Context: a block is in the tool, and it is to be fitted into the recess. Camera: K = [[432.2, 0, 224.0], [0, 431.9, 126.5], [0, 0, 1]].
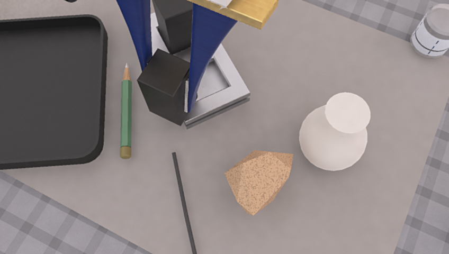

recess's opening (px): [204, 78]
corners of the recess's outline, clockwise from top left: [180, 71], [213, 56], [229, 85], [195, 100]
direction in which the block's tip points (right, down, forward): [0.00, 0.36, 0.93]
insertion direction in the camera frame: [0.01, 0.38, 0.92]
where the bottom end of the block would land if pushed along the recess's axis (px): [174, 105]
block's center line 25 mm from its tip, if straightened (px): [170, 90]
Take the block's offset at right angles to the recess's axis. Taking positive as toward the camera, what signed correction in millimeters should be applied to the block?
-19.9 mm
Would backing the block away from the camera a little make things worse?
No
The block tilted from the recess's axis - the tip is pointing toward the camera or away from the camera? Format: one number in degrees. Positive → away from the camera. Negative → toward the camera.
1
